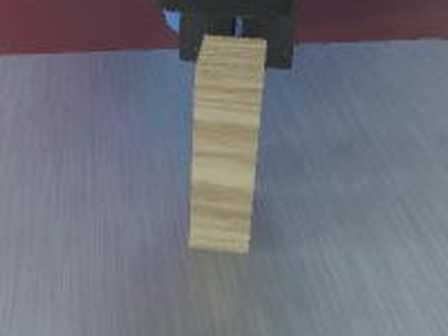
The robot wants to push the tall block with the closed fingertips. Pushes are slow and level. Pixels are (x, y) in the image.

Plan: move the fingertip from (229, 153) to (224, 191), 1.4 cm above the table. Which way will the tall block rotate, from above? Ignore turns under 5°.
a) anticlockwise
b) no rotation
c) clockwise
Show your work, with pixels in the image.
In the image, it goes mostly down.
The center of mass is at (226, 147). Projected to the push's height, it's at (223, 199).
The push's line passes through the center of mass.
Pushing down, through the center of mass, slides it with almost no turn.
Answer: b
